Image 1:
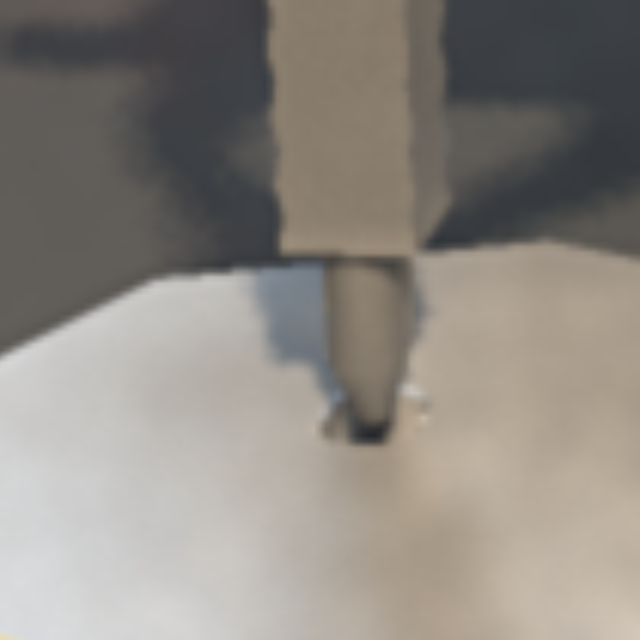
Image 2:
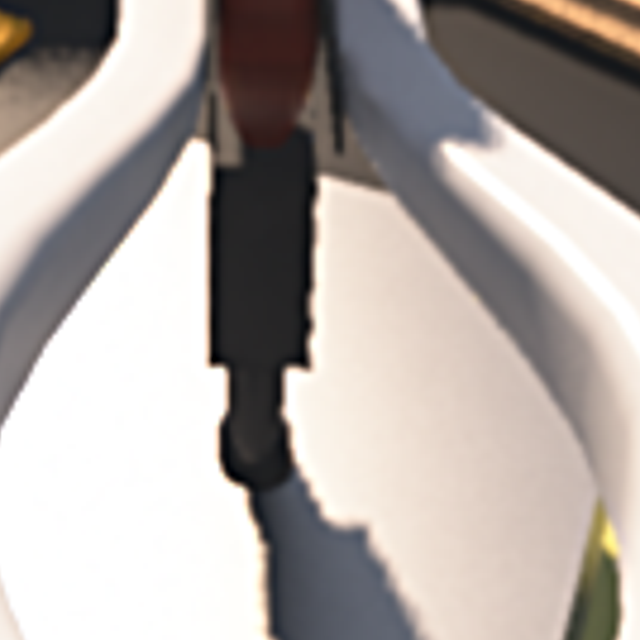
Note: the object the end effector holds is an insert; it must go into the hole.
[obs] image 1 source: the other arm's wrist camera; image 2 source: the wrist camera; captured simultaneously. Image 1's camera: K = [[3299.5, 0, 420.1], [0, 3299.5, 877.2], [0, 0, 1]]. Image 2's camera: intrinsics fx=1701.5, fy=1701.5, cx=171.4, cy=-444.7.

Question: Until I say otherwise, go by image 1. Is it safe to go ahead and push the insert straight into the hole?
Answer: Yes. It's lined up and straight, so guide it straight in.
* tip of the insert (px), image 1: (374, 411)
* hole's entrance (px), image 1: (372, 414)
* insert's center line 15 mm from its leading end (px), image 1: (366, 216)
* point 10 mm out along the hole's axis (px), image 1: (366, 285)
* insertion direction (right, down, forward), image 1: [0.04, 0.86, 0.51]
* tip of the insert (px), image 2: (253, 445)
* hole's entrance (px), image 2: (255, 445)
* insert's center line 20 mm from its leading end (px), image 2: (258, 273)
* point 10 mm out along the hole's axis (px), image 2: (257, 360)
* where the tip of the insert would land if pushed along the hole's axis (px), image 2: (253, 446)
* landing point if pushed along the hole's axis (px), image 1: (374, 413)
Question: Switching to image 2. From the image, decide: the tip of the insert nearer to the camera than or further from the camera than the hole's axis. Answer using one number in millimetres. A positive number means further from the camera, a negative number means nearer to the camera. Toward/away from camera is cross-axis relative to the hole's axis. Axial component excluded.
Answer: 0
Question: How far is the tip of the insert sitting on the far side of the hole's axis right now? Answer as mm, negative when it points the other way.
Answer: 0
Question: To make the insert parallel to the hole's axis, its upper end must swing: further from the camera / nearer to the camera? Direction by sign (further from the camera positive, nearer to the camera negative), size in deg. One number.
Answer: 0.3
